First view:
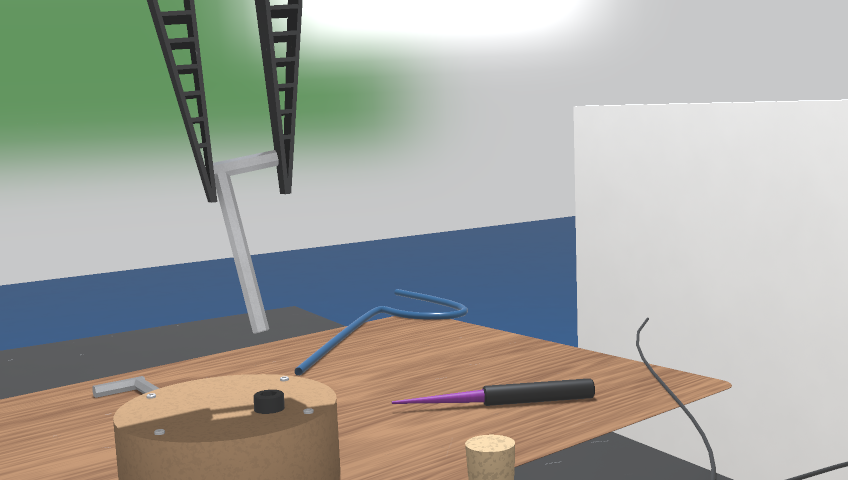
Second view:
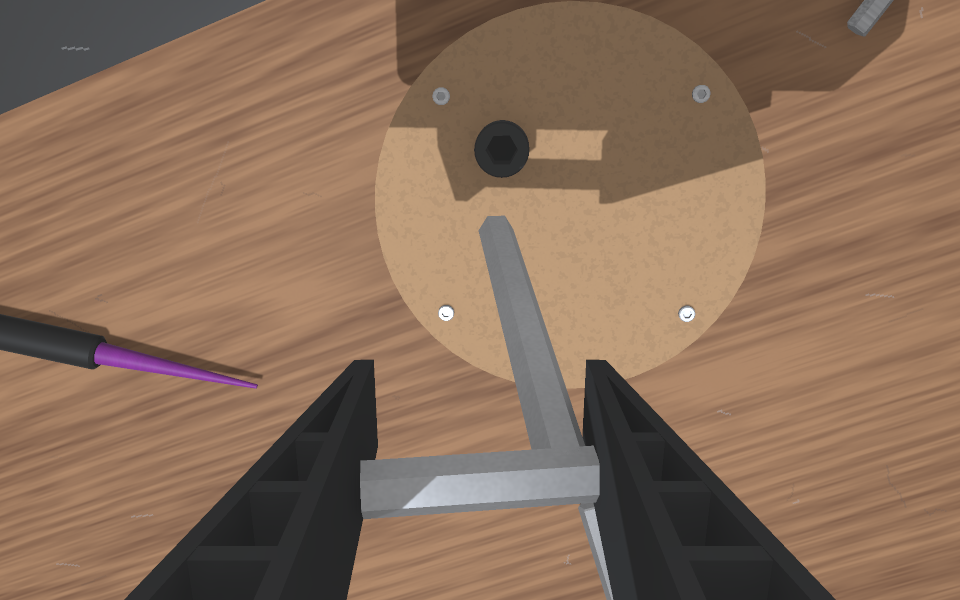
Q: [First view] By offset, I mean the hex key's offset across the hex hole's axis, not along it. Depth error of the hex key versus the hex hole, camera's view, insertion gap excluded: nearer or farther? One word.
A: farther

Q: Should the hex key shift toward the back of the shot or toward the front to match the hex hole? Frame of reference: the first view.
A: Toward the front

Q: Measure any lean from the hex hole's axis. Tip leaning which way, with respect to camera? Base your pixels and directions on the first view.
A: Toward the camera.

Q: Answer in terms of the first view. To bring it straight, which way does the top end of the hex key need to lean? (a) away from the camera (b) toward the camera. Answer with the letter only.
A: b

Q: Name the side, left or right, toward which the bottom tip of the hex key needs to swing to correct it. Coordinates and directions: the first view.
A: left

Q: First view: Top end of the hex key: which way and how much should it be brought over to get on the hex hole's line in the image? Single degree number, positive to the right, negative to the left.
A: 11°

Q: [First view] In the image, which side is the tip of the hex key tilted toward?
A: Right

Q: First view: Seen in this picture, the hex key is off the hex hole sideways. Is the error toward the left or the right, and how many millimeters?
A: Toward the left, 1.4 mm

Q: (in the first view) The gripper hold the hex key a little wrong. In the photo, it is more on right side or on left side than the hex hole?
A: Left side
